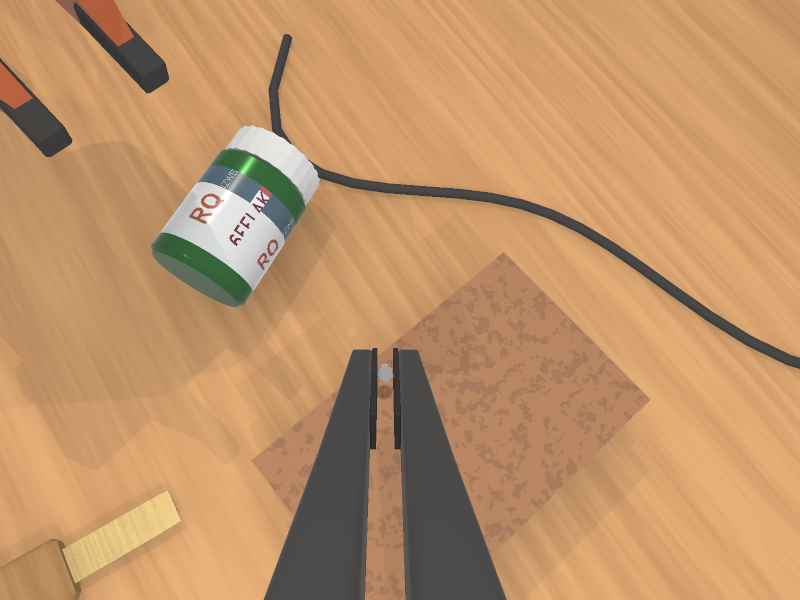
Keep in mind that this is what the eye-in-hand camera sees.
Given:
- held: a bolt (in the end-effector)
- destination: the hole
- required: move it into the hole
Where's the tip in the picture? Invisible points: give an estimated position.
(384, 368)
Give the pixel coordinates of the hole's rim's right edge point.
(390, 392)
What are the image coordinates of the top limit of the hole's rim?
(384, 386)
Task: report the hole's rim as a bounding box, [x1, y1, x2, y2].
[378, 386, 390, 398]
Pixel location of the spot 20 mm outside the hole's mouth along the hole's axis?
(384, 379)
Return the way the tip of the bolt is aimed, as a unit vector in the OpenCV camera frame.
[-0.03, 0.04, 1.00]
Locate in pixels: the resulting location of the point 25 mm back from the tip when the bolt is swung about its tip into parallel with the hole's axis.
(384, 348)
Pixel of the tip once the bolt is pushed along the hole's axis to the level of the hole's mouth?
(384, 373)
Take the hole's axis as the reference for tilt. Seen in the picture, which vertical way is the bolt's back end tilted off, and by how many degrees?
Down, 17°
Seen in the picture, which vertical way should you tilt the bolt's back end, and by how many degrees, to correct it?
Up, 17°
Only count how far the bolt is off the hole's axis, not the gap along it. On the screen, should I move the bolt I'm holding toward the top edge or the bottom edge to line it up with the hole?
bottom
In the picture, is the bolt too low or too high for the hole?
It's too high in the picture.
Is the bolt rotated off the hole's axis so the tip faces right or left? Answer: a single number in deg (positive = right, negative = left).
-1
